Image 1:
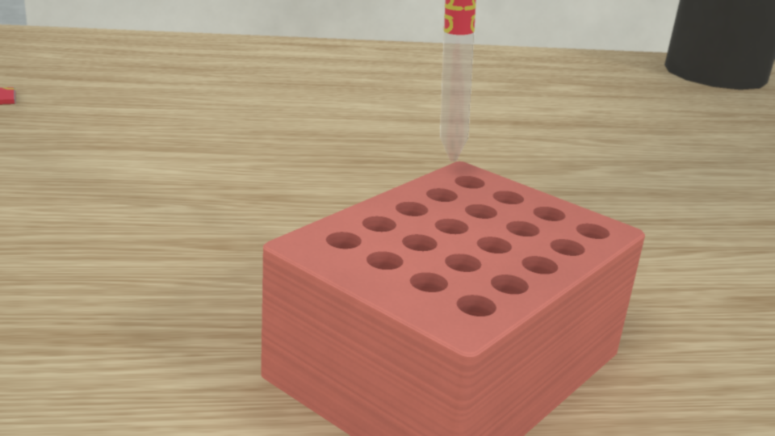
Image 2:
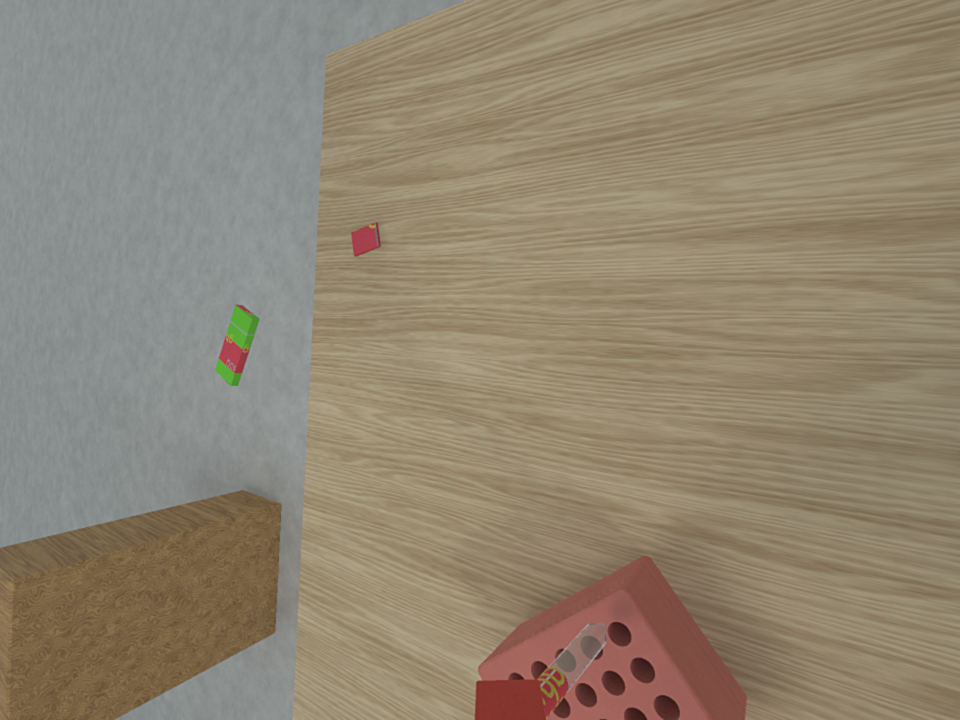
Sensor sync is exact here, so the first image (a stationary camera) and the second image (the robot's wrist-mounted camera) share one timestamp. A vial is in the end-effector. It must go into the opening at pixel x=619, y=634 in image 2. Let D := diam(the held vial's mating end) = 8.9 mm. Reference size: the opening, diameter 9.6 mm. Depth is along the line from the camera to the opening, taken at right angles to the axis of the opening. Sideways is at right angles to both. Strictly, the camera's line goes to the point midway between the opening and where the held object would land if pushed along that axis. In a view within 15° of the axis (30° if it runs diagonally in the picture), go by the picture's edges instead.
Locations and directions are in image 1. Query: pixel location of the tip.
(452, 160)
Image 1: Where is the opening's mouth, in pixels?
(469, 182)
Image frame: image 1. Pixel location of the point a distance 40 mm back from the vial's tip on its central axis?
(458, 34)
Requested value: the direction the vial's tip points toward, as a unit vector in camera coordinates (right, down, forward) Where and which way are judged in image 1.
[-0.01, 0.89, 0.46]
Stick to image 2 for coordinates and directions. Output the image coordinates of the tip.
(602, 626)
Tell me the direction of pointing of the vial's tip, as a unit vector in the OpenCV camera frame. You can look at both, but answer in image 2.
[0.58, 0.01, 0.81]
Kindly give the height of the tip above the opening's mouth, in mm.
5.6 mm
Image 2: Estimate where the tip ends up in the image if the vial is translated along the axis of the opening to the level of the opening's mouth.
(607, 619)
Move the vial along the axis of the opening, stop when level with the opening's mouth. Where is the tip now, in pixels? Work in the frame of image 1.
(451, 176)
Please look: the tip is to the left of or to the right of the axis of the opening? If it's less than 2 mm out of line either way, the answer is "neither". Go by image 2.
Left
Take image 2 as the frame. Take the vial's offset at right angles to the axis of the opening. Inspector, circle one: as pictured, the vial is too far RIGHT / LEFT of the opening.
Left
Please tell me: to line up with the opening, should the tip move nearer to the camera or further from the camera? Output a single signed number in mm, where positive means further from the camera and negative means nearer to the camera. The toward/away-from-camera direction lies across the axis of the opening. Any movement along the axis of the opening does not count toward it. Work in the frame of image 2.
1.5
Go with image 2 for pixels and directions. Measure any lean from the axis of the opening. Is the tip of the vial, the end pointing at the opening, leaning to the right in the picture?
Yes
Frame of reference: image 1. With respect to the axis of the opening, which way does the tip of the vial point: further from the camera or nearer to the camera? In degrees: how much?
Further, 1°
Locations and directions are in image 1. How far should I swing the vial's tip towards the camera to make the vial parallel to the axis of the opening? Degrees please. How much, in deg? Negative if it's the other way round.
1
